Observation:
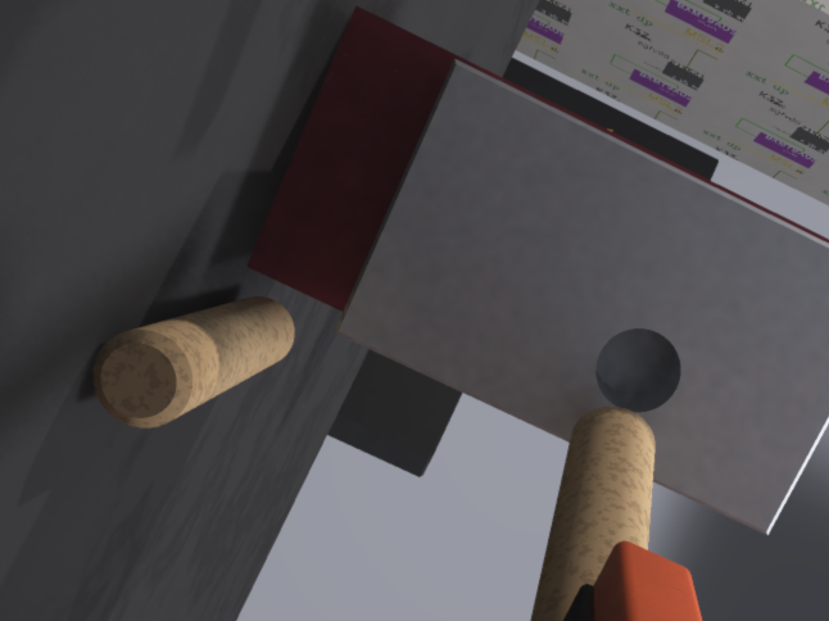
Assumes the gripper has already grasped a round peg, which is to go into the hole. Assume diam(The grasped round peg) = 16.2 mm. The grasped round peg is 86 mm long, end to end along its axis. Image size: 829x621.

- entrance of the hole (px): (638, 370)
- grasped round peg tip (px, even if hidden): (613, 440)
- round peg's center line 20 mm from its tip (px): (605, 490)
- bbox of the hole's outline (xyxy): [595, 328, 680, 412]
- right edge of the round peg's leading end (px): (645, 441)
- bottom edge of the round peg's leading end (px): (613, 468)
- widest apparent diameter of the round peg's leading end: 64 px
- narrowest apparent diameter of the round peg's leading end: 56 px
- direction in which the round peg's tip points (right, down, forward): [0.11, -0.43, 0.89]
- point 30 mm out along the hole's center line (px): (649, 400)
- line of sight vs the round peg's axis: 27 deg
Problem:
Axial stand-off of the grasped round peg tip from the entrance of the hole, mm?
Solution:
Hard to tell from nearly end-on: roughly 3 to 27 mm. A side view would settle it.
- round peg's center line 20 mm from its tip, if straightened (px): (618, 466)
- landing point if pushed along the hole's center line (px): (610, 425)
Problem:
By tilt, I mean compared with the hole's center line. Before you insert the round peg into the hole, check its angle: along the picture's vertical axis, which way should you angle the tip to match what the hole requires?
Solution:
Down
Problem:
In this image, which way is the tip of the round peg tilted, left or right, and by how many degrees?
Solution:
Right, 6 degrees
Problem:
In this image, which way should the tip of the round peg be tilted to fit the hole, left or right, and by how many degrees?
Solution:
Left, 6 degrees
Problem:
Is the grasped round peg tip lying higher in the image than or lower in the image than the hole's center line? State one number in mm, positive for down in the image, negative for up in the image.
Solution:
11.3
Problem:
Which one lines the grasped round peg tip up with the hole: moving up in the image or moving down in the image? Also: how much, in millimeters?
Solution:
11.3 mm up
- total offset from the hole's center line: 12.5 mm
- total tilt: 15 deg
